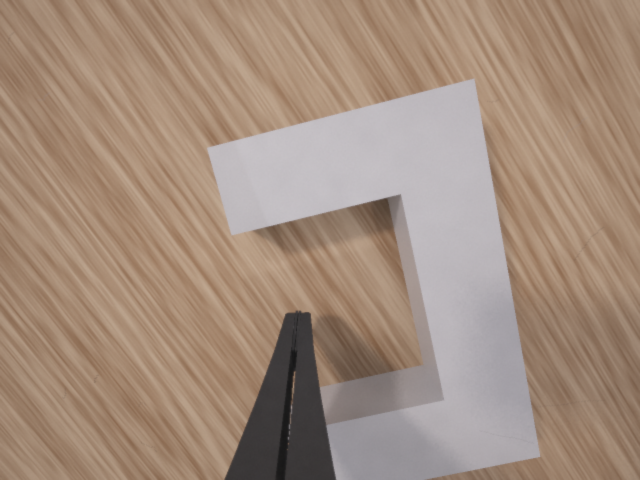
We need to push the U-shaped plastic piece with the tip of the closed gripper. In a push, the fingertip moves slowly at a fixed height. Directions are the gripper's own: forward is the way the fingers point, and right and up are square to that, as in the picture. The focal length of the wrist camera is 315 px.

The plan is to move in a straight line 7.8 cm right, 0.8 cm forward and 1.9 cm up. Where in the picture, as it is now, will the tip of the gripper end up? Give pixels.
(532, 259)

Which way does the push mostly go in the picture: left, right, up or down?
right

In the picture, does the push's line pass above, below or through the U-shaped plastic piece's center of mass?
Through it

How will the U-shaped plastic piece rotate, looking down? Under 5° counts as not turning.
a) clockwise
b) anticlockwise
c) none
c
